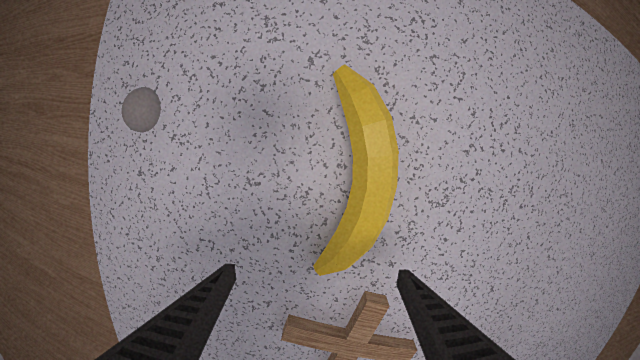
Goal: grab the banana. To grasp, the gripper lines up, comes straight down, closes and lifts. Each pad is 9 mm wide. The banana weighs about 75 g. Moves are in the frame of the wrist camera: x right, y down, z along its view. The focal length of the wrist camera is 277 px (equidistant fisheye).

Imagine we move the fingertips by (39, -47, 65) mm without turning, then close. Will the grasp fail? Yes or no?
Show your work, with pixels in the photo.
Open fingertips: (316, 177) and (426, 181)
Their height above the table: 6 mm
Way in: clear.
The fingers overlap it by 21 mm from their tips.
Width at the pads: 31 mm
Once gripped, the pads press on it about 5° from head-on.
Weight: about 75 g
Center of mass: (364, 183), 7 mm horizontally from the middle of where it's gripped
The pads can hold that.
Answer: No

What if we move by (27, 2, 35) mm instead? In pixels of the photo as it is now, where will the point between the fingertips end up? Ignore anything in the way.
(361, 259)

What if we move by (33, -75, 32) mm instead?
(373, 132)

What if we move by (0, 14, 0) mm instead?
(316, 303)

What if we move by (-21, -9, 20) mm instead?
(278, 248)
